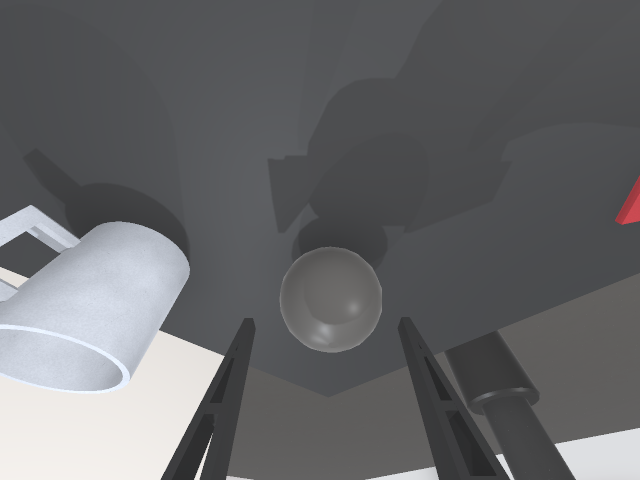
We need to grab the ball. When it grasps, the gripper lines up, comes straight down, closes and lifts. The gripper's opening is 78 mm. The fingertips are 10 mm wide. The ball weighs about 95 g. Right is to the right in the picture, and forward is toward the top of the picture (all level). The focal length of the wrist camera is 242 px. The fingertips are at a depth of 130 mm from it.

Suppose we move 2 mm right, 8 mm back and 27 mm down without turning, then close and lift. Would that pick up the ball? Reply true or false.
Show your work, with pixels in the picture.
Open fingertips: (268, 294) and (389, 293)
Their height above the table: 36 mm
Way in: clear.
The fingers overlap it by 31 mm from their tips.
Width at the pads: 66 mm
Once gripped, the pads press on it about 15° from head-on.
Weight: about 95 g
Center of mass: (330, 296), 6 mm horizontally from the middle of where it's gripped
The pads can hold that.
Answer: true

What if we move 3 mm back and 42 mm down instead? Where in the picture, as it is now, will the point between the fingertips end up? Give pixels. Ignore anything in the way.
(324, 271)

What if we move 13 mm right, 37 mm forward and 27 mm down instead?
(350, 238)
